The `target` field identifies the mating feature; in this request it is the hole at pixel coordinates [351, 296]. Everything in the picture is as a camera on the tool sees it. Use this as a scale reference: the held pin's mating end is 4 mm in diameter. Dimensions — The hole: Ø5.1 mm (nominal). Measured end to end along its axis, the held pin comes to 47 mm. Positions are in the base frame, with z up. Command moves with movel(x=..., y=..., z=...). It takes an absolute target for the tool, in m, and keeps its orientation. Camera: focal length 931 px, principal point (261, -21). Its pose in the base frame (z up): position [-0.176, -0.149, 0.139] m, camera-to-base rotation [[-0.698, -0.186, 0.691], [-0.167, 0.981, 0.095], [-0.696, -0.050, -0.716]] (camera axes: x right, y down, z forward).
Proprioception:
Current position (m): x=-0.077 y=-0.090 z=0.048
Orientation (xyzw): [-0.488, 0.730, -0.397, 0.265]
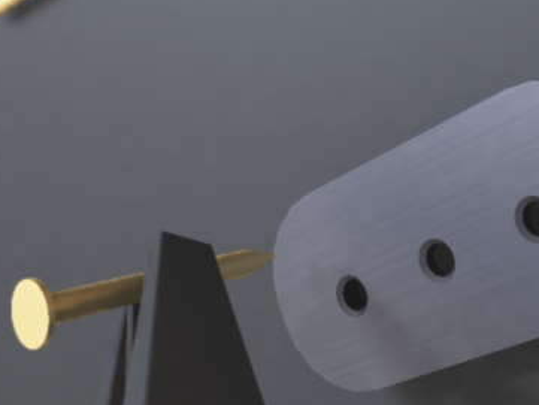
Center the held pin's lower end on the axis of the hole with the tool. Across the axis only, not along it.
movel(x=-0.088, y=-0.086, z=0.048)
